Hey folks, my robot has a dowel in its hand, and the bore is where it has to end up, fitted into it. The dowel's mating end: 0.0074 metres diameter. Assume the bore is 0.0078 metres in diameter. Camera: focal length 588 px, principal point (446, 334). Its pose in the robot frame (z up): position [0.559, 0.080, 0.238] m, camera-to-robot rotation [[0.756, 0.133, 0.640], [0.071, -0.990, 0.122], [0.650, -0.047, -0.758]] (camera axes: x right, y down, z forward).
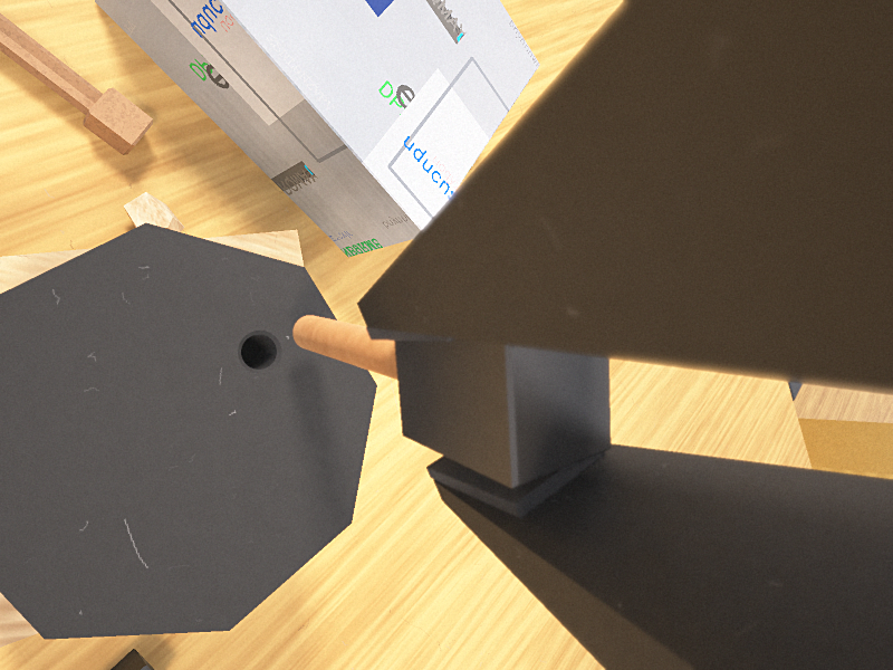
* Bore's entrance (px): (260, 352)
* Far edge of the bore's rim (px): (277, 351)
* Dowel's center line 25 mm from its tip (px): (362, 346)
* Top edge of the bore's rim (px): (259, 334)
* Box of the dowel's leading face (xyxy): [292, 315, 325, 349]
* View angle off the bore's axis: 14 degrees
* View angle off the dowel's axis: 23 degrees
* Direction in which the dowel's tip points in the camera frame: [-0.57, -0.11, 0.81]
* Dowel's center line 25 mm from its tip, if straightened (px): (354, 329)
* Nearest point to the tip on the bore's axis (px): (270, 352)
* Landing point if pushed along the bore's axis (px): (297, 333)

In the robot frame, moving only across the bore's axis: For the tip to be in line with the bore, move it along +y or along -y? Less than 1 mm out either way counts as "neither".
-y

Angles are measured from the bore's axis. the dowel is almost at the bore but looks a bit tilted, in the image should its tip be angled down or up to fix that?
its tip should be angled down.

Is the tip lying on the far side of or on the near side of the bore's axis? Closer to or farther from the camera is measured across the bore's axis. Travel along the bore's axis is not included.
Far side

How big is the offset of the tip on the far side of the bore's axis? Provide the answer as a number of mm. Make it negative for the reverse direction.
8.4

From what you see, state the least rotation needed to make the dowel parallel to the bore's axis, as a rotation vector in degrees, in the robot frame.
[-7, -4, -1]

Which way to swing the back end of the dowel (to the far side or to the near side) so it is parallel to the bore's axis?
Near side

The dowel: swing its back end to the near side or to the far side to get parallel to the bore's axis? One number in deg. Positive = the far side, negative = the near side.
-3

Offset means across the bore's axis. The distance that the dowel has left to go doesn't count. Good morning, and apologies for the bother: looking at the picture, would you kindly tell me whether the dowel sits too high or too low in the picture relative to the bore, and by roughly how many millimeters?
Too high, by 4.0 mm

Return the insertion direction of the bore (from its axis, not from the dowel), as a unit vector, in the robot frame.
[0.15, 0.05, -0.99]
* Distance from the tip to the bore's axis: 9.3 mm
